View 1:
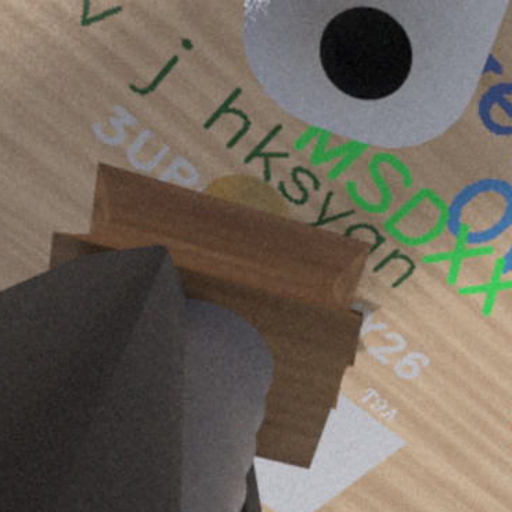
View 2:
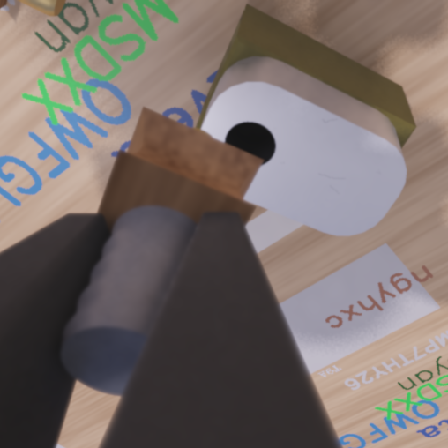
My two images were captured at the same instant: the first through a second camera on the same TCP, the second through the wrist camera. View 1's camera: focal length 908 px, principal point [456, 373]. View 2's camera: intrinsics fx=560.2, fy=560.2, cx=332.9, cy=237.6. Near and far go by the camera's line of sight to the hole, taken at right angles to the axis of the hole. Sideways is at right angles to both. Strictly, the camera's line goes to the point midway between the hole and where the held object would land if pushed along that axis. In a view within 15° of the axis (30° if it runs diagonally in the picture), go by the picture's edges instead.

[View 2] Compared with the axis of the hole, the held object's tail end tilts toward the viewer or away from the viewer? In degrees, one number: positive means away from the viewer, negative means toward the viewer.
2
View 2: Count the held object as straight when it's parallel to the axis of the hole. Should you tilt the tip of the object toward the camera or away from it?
away
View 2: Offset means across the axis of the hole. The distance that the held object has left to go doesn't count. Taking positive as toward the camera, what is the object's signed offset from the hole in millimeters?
+10.0 mm
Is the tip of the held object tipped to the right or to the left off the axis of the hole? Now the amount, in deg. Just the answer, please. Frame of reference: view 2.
Right, 1°
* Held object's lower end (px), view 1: [245, 211]
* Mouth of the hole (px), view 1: [366, 54]
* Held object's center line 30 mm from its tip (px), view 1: [189, 376]
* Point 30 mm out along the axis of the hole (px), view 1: [336, 149]
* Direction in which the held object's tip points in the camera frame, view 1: [-0.01, -0.63, 0.78]
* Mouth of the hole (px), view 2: [250, 145]
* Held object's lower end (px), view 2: [194, 149]
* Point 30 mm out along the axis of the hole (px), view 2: [238, 215]
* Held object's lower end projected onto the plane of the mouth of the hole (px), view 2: [212, 94]
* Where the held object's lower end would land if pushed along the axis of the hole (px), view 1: [285, 121]
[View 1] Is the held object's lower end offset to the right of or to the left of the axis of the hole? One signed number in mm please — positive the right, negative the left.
-6.7
